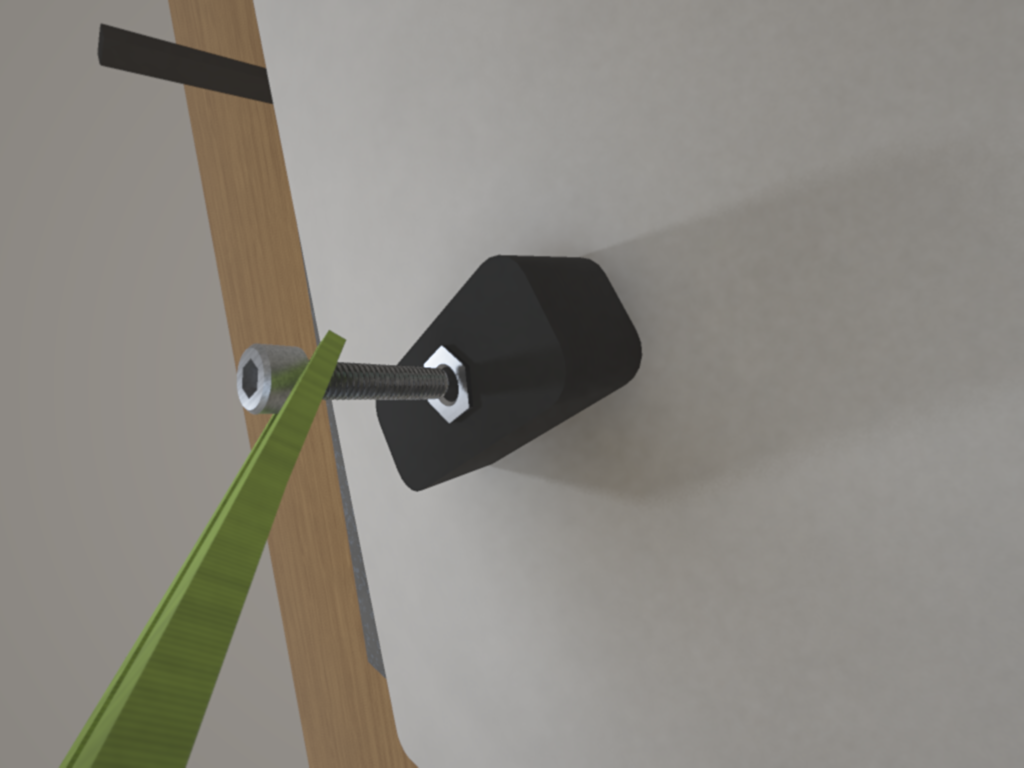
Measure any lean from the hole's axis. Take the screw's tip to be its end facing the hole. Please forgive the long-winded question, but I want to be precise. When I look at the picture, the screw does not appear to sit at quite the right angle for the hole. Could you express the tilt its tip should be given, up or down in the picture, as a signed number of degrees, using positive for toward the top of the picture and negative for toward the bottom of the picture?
+9°
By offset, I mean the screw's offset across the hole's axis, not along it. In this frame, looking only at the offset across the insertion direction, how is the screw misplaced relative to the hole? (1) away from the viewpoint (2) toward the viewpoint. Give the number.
2
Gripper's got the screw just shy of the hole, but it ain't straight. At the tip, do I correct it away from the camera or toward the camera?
Toward
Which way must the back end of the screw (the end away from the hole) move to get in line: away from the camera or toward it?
Away from the camera
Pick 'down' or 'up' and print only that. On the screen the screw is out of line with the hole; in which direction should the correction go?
down
